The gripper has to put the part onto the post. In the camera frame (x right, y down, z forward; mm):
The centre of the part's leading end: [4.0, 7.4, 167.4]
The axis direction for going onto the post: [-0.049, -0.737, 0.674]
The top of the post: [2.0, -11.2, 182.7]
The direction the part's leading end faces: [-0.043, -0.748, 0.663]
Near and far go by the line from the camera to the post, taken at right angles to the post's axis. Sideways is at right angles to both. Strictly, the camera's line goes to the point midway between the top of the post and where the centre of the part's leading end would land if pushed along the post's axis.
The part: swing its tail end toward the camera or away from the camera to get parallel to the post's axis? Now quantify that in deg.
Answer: toward, 1 deg
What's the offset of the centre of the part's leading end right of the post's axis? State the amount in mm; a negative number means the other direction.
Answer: 0.8
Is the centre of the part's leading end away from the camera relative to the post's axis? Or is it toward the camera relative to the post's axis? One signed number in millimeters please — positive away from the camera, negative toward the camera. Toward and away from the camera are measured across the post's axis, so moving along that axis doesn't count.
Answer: 1.3
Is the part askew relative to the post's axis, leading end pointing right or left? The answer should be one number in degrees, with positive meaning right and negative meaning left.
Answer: 0
